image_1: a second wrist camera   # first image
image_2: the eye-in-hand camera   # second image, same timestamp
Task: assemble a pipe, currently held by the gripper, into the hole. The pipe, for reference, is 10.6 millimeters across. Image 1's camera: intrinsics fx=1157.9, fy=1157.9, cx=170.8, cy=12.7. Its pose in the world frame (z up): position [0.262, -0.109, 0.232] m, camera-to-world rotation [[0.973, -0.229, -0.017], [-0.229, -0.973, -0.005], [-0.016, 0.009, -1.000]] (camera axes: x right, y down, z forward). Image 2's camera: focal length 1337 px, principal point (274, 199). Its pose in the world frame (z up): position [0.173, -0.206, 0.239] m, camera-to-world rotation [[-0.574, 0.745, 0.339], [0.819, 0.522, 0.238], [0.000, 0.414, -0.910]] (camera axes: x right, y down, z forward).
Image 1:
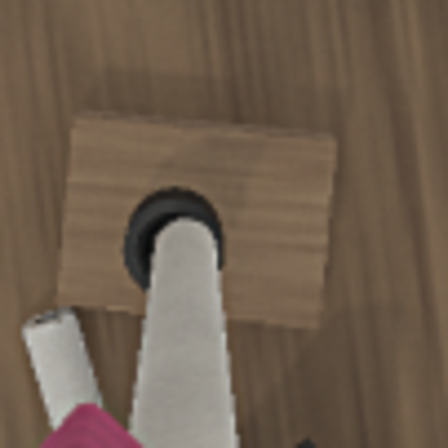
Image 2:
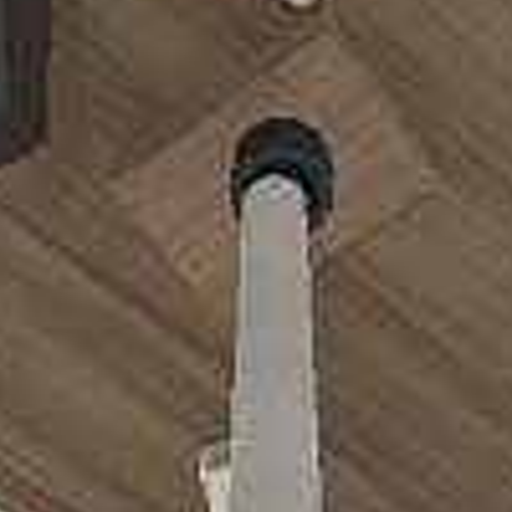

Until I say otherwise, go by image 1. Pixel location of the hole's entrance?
(173, 250)
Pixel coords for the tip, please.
(185, 249)
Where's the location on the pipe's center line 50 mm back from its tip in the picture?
(184, 330)
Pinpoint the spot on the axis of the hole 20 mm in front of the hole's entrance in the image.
(172, 277)
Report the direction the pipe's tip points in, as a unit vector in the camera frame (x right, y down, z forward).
[0.02, -0.01, 1.00]
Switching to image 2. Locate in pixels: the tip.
(274, 205)
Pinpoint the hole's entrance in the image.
(282, 194)
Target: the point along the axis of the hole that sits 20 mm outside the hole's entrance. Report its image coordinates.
(282, 246)
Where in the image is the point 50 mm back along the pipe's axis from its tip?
(274, 357)
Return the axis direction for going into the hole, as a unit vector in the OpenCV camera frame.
[0.00, -0.41, 0.91]
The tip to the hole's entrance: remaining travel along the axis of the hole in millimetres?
1.0 mm
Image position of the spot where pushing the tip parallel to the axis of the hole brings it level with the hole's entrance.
(274, 202)
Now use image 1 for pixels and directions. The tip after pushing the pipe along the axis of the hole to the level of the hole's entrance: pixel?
(185, 248)
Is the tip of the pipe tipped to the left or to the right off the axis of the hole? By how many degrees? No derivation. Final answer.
0 degrees
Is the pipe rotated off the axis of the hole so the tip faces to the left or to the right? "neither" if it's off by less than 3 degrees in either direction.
neither
